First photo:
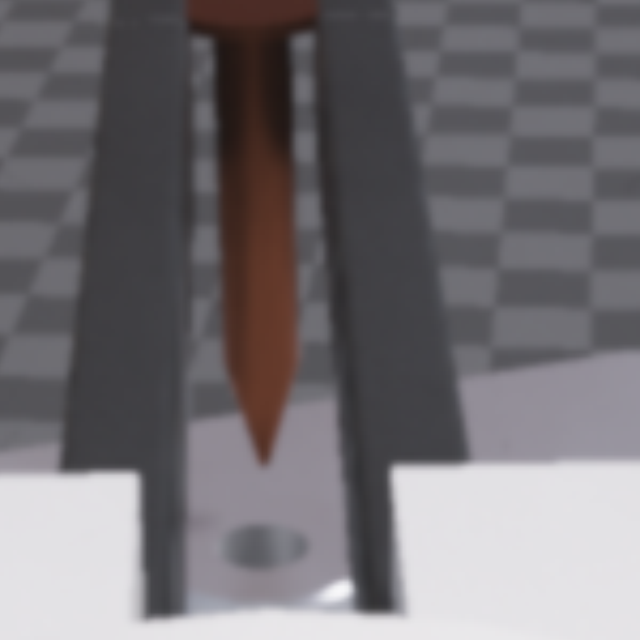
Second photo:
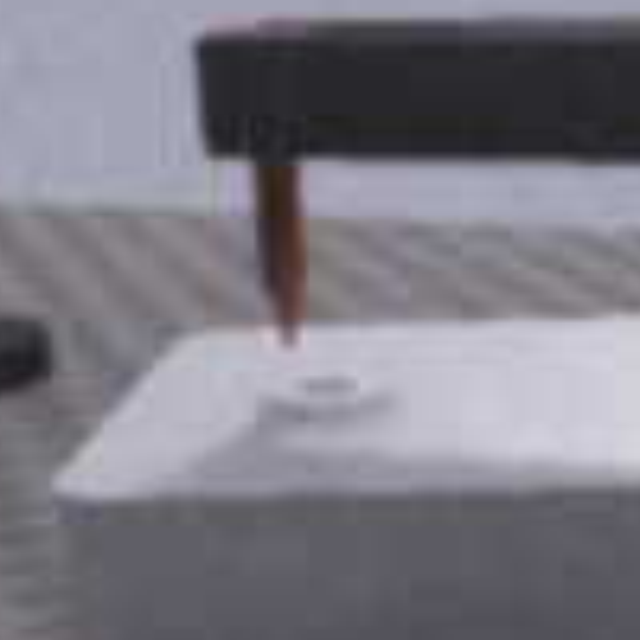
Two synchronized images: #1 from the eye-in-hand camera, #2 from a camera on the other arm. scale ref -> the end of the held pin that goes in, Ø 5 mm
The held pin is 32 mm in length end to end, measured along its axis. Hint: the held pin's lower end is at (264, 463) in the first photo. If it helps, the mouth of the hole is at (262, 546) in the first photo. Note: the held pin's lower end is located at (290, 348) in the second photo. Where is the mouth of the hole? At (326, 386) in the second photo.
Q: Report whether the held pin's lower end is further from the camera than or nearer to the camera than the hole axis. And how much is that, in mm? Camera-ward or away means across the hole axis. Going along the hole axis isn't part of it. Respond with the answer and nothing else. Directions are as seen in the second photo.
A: further, 2.0 mm
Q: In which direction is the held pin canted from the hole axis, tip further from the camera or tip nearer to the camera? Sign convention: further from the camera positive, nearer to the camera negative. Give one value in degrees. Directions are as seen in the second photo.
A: 0
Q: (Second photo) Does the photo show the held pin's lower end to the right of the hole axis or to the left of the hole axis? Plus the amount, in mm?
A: left, 3.5 mm
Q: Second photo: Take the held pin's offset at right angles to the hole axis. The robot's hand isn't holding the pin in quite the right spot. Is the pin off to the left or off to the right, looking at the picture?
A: It's off to the left.
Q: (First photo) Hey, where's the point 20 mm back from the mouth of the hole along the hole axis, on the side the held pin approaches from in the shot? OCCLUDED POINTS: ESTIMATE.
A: (253, 258)
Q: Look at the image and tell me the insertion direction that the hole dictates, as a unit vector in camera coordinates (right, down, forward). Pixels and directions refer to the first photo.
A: [0.04, 0.94, 0.34]
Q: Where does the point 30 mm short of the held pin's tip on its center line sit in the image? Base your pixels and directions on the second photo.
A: (265, 49)
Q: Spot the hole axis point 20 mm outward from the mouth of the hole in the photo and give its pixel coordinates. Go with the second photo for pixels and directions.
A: (311, 191)
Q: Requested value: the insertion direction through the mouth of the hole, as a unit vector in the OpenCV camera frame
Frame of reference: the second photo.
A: [0.04, 0.92, 0.40]
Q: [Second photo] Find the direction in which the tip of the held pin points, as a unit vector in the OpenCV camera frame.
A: [0.04, 0.92, 0.40]
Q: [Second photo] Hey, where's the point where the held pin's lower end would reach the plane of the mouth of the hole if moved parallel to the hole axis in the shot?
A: (293, 384)
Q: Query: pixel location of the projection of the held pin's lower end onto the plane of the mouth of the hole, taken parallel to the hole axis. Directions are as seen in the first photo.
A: (265, 516)
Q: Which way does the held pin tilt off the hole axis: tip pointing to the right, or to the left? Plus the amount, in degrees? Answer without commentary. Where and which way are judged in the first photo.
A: 0°
